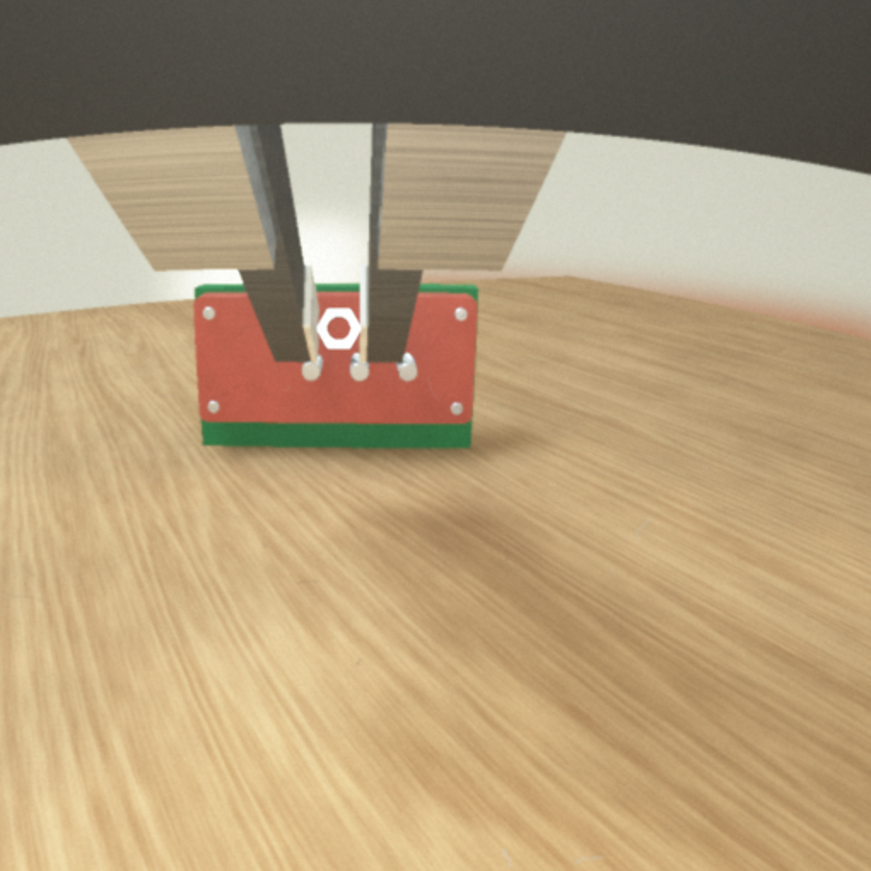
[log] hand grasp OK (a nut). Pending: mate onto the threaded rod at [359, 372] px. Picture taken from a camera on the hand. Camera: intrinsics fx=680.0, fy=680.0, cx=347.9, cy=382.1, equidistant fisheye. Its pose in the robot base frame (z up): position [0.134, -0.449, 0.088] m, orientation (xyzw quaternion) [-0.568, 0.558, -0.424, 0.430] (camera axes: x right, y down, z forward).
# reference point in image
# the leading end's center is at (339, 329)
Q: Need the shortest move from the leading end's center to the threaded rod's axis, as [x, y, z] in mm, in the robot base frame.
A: [0.0, -5.4, -19.7]
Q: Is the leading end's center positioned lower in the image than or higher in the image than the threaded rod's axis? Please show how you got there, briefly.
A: Leading end at (339, 329), threaded rod at (359, 372)
Gap along the axis ≈ 31.0 mm
Pushed straight on, it lands at (342, 309)
Its miss has a component of 62.5 px toward the top of the picture
Scale that way ≈ 3.17 px/mm
Offset = 62.5 / 3.17 = 19.7 mm
Answer: Higher
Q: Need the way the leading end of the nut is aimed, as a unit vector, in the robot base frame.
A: [0.97, 0.01, -0.24]
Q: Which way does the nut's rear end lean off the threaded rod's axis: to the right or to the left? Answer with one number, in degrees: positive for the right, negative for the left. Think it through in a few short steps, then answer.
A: Leading end at (339, 329)
10 mm back along its center line: (338, 327)
If it were straight, that would be at (338, 337)
The difference has a component of 0.4 px to the right
At about 4.06 px/mm, that's 0.4 / 4.06 = 0.1 mm
Its rear end leans asin(0.1 / 10) = 1° that way, so its leading end points to the left
Answer: 1
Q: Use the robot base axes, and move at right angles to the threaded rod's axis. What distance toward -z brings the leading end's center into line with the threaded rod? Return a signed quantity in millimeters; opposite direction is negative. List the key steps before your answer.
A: Move to the right ≈ 5.4 mm, along [0.00, -1.00, 0.00]
Move toward the bottom of the picture ≈ 19.7 mm, along [0.00, 0.00, -1.00]
z: 5.4 × 0.0 + 19.7 × -1.0 = -19.7 mm
Answer: 19.7
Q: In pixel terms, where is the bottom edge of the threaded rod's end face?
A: (359, 381)
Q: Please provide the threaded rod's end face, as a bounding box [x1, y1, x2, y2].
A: [350, 363, 368, 381]
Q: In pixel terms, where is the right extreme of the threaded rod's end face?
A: (368, 372)
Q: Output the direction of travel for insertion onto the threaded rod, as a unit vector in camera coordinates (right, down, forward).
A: [0.02, -0.27, 0.96]
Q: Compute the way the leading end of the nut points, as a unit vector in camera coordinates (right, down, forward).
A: [0.01, -0.03, 1.00]
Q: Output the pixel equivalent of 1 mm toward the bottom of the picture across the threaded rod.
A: 3.1
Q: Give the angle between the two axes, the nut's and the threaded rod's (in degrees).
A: 14°
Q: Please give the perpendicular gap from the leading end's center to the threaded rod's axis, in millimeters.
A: 20.4 mm
